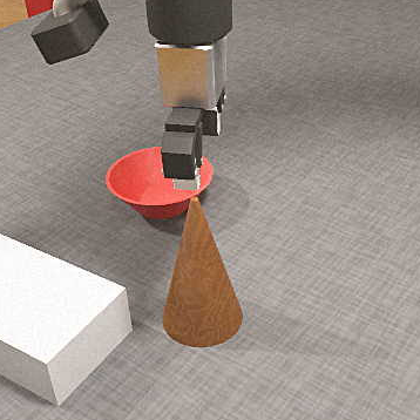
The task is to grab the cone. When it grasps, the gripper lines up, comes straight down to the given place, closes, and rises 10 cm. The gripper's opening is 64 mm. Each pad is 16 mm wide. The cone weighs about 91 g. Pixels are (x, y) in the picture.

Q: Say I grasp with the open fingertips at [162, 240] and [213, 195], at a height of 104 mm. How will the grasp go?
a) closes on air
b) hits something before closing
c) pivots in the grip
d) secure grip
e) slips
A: d
